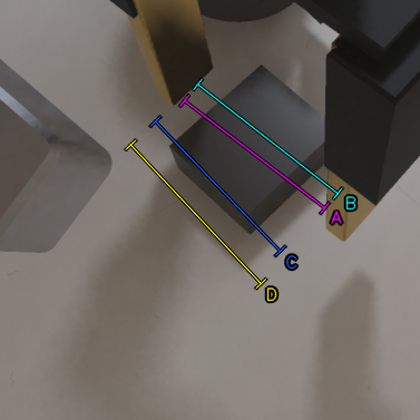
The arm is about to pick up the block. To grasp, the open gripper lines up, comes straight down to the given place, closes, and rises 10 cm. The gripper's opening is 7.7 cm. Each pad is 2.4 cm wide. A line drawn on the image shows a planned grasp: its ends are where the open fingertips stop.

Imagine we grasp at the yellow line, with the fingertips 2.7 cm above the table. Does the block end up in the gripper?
No.
